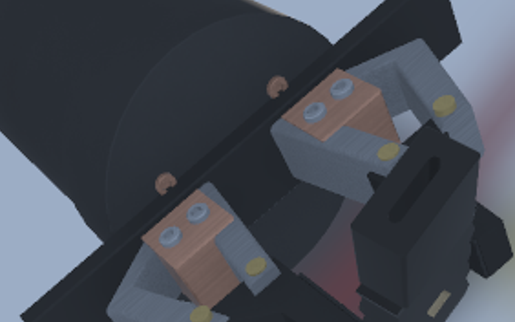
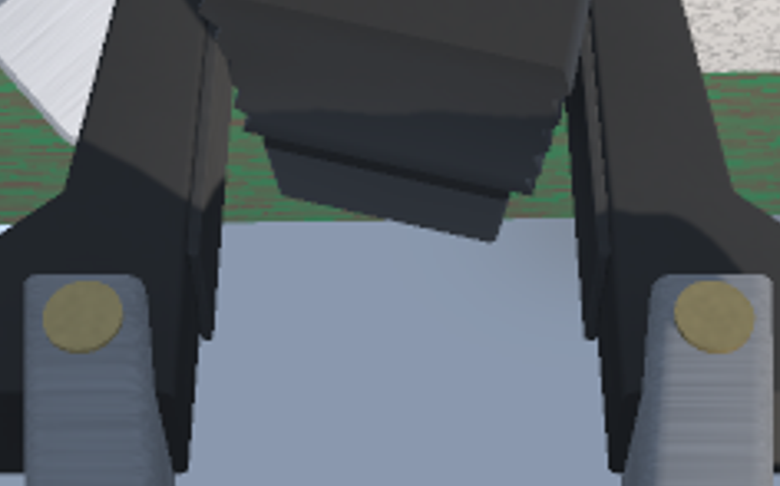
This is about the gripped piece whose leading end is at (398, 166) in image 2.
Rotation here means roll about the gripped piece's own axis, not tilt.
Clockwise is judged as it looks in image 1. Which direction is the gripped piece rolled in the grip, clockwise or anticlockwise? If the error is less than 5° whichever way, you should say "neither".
anticlockwise

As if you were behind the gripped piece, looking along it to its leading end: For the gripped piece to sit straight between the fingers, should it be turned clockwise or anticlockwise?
anticlockwise

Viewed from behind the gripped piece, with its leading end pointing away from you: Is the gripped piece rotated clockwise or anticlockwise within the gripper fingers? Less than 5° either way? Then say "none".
clockwise
